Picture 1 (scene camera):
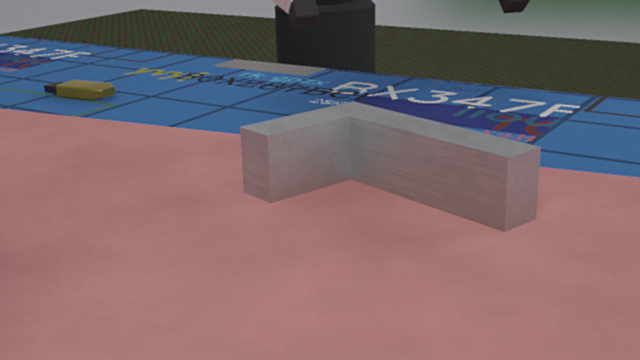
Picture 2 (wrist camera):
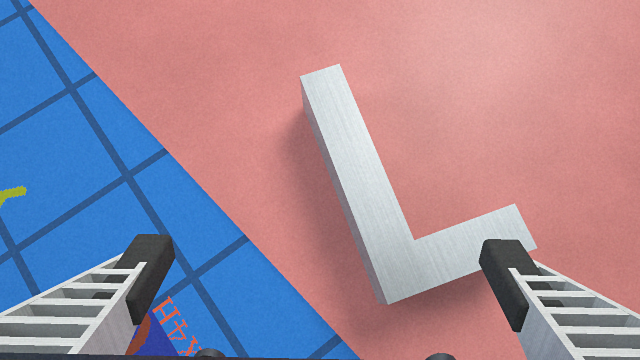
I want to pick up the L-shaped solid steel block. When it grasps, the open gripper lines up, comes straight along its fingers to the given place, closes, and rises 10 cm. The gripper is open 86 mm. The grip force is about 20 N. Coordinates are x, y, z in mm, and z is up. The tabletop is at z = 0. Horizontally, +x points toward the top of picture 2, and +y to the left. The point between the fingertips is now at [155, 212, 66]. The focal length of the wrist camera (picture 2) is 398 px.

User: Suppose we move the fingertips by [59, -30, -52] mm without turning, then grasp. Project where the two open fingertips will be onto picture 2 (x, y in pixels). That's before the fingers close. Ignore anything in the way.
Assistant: [296, 128] and [488, 130]

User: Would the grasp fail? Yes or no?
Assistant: No
